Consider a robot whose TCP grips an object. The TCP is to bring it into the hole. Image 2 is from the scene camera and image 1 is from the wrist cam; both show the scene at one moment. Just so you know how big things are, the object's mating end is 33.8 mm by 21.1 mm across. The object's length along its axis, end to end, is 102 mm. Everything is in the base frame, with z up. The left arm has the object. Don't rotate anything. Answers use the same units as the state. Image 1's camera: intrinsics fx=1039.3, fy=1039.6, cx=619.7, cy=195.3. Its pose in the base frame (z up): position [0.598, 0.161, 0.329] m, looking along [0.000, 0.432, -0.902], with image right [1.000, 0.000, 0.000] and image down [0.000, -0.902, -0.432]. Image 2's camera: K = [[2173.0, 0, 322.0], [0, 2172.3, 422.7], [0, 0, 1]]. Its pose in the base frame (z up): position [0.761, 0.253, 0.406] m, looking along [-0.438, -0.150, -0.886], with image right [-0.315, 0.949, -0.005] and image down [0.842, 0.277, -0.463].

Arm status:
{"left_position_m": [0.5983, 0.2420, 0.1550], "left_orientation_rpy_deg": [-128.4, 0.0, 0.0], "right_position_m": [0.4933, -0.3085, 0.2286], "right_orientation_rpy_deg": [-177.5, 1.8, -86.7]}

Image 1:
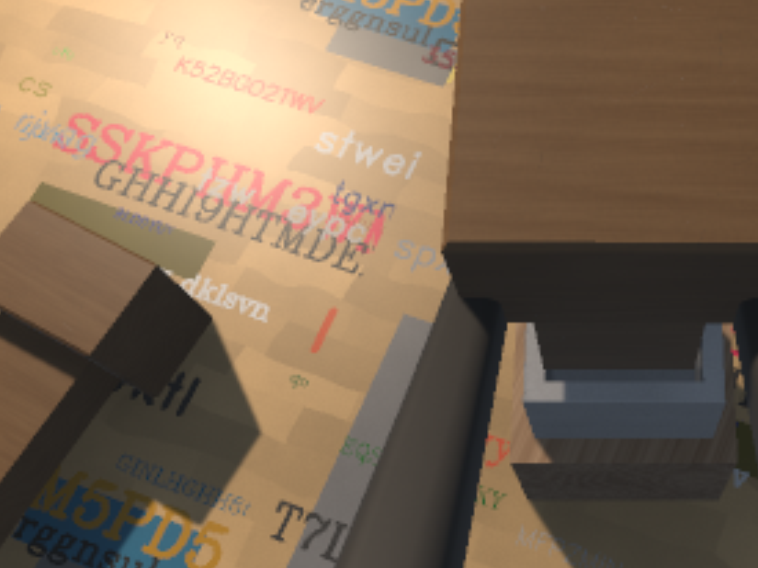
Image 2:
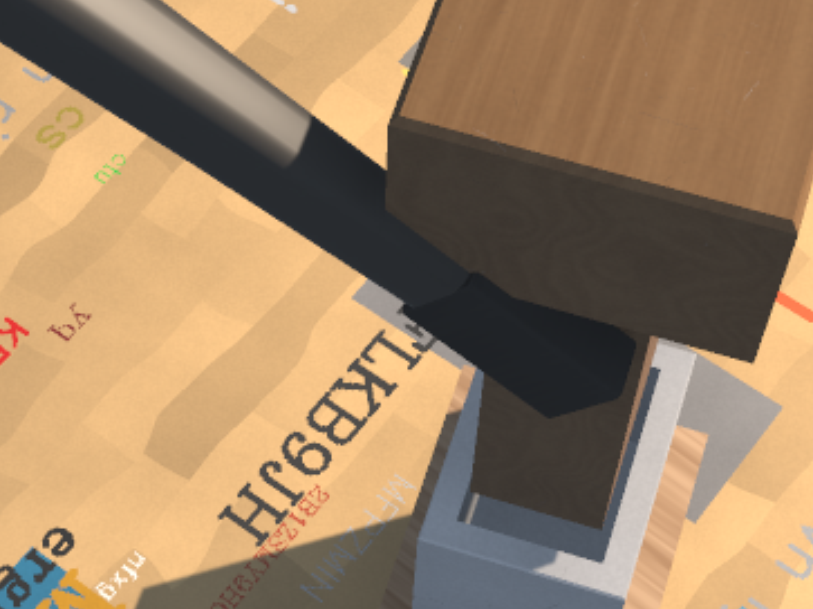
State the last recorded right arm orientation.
[-177.5, 1.8, -86.7]
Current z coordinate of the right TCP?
0.2286
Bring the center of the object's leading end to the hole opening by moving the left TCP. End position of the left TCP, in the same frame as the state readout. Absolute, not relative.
[0.5995, 0.2423, 0.1488]
